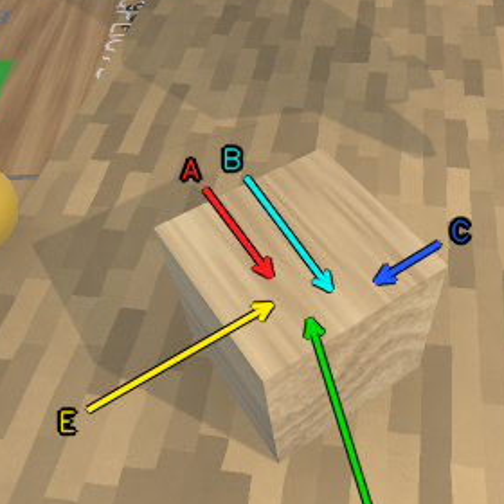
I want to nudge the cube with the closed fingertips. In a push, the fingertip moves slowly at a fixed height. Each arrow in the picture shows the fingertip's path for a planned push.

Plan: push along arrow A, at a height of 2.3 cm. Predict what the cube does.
It slides along with almost no turn.

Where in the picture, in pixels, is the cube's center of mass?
(300, 304)

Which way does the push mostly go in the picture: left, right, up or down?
down

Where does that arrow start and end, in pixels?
From (206, 190) to (269, 275)
